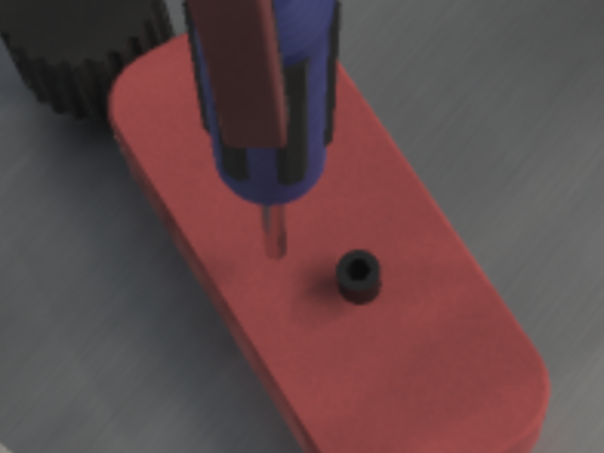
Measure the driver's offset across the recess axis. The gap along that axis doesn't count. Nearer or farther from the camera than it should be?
farther

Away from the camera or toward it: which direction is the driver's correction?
Toward the camera.

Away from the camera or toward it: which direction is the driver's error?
Away from the camera.

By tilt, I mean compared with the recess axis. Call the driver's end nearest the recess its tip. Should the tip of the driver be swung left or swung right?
It should be swung right.

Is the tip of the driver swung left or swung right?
It's swung left.

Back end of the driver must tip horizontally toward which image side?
Left

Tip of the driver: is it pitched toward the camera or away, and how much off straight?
Away, 7°

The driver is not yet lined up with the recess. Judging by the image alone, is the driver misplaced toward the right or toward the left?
Toward the left

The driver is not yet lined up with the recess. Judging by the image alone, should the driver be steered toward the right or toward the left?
Toward the right

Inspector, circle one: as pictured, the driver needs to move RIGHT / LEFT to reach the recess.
Right
